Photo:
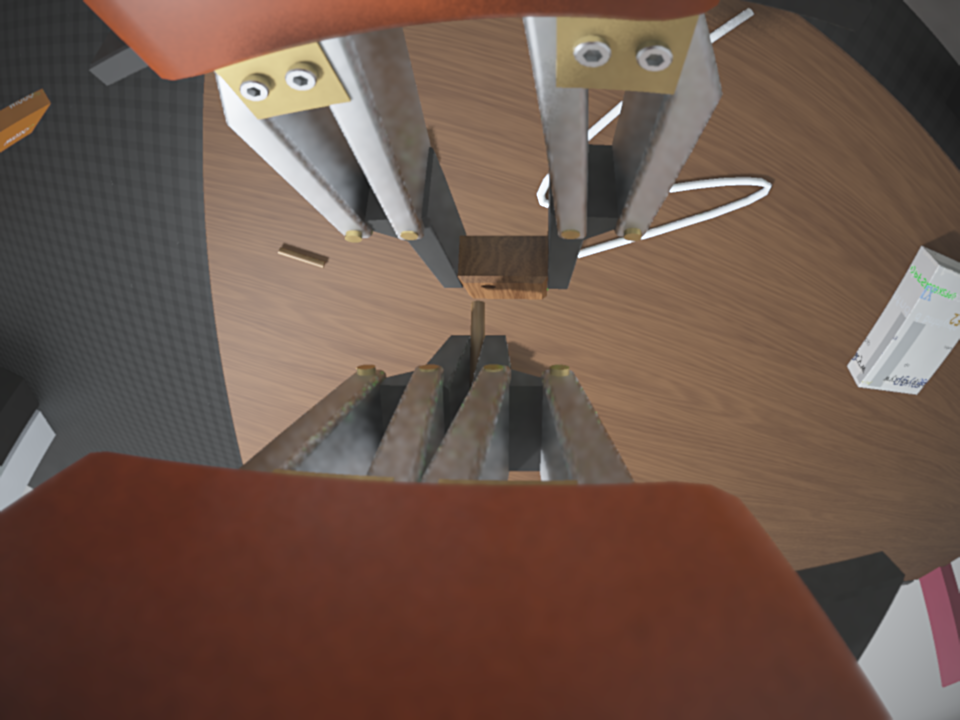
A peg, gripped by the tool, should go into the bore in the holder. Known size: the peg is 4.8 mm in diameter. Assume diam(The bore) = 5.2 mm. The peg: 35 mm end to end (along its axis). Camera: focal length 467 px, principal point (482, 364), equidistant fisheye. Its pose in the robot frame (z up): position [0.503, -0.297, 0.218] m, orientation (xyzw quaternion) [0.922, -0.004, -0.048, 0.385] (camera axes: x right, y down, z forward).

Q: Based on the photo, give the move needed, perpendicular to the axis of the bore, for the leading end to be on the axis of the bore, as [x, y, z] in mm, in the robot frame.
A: [3.6, 2.1, 1.7]
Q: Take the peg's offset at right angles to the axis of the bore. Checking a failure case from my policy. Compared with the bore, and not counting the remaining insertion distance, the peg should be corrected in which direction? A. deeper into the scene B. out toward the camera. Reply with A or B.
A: B
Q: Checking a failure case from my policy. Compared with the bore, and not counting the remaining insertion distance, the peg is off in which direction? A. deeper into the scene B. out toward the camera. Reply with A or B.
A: A
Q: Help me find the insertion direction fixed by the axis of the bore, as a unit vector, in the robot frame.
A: [0.00, 0.63, -0.77]
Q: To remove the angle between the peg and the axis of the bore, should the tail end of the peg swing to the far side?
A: yes
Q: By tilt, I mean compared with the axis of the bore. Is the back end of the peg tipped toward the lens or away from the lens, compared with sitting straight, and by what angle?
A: Toward the lens, 7°
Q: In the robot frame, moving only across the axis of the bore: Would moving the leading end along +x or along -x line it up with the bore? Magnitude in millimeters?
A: +x, 3.6 mm
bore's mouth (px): (488, 286)
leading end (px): (478, 303)
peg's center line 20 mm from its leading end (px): (477, 360)
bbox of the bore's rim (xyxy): [480, 284, 496, 288]
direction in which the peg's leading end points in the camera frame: [0.02, -0.98, 0.22]
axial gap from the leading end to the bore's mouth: 5.1 mm
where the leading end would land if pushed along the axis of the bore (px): (478, 288)
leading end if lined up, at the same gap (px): (488, 301)
